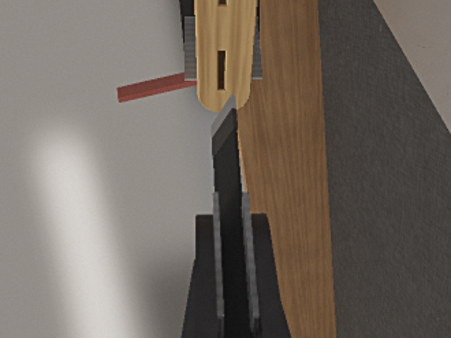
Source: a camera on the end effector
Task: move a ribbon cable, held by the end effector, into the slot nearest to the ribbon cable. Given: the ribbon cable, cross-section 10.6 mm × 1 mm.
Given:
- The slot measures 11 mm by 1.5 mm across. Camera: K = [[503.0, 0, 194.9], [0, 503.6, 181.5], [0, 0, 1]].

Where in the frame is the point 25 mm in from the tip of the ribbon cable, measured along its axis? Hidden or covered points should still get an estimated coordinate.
[228, 203]
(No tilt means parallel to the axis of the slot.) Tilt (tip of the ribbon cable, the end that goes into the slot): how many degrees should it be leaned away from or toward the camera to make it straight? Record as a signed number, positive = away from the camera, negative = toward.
2°
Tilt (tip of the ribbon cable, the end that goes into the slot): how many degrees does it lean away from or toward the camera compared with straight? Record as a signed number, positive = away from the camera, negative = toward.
-2°
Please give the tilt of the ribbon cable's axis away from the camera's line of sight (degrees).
45
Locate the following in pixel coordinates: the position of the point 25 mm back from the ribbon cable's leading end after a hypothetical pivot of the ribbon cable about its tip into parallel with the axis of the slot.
[227, 200]
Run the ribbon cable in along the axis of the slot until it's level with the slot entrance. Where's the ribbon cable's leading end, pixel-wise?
[220, 79]
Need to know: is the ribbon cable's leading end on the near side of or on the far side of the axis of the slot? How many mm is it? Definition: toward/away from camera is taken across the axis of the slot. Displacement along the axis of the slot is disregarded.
2 mm to the far side
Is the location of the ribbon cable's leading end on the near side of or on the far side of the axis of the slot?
Far side
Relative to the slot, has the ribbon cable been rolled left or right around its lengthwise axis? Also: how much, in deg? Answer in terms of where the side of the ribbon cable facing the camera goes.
24 degrees right
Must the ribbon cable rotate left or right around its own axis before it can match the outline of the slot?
Left
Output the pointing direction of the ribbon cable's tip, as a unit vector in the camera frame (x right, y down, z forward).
[-0.01, -0.80, 0.60]
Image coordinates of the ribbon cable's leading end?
[222, 111]
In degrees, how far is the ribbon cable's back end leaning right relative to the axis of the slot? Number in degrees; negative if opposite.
0
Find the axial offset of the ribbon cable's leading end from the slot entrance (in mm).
11
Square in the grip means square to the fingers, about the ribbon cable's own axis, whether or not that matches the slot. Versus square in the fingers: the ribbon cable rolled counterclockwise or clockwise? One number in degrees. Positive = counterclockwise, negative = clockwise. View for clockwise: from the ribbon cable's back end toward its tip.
-24
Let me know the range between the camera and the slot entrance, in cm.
12.1 cm
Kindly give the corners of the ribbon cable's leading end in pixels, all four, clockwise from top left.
[231, 94], [235, 95], [215, 127], [211, 125]
